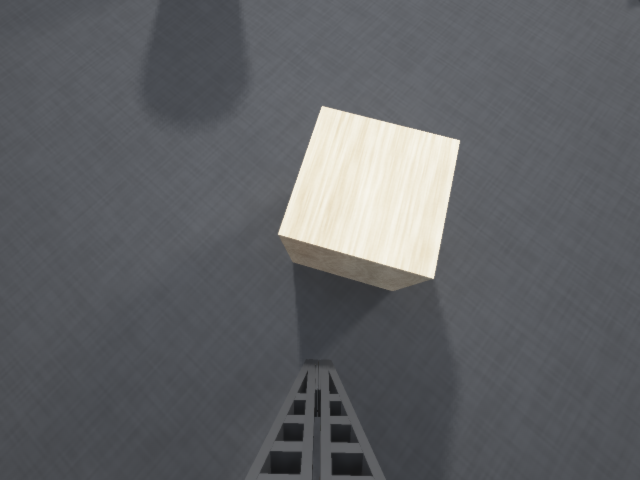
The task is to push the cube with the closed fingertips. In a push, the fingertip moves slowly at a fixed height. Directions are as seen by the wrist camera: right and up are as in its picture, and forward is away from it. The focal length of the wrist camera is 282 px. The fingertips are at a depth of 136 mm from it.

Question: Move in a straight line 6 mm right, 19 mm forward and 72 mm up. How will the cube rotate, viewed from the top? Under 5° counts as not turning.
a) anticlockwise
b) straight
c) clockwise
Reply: c

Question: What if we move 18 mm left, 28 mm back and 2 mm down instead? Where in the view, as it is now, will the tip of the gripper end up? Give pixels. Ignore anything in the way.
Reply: (271, 411)

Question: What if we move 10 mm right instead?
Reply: (339, 372)

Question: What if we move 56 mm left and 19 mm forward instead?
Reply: (216, 356)
